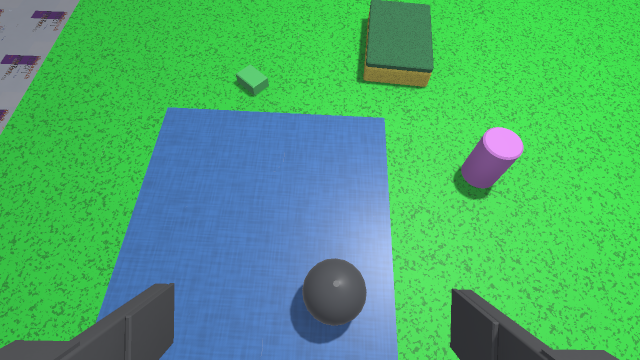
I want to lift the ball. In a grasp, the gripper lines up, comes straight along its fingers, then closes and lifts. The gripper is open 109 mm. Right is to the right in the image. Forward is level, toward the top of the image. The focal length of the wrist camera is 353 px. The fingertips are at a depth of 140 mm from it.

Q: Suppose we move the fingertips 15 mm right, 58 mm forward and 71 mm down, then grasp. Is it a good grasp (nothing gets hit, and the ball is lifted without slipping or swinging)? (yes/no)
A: no

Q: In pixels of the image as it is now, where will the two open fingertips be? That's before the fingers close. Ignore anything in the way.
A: (252, 236) and (419, 239)

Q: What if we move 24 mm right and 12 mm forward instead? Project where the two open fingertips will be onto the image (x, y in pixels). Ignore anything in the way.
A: (240, 282) and (503, 287)

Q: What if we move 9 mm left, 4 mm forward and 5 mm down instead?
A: (159, 304) and (424, 309)

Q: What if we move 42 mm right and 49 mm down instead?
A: (289, 328) and (499, 331)
